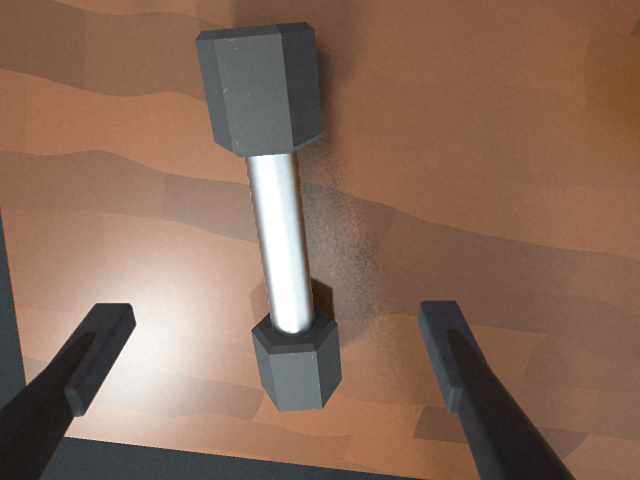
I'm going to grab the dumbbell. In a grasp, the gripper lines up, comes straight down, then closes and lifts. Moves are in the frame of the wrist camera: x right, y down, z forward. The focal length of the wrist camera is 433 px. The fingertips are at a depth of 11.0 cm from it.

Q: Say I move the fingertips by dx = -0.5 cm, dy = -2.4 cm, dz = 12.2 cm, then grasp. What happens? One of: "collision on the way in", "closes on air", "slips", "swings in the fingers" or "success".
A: success
